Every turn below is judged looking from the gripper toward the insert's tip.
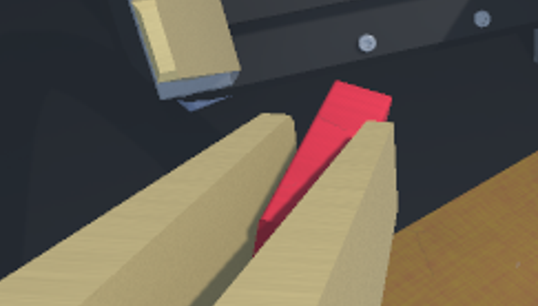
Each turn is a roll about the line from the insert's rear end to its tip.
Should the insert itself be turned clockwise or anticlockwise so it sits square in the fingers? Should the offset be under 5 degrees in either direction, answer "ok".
Anticlockwise
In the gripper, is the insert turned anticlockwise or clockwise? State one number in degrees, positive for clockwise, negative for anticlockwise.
15
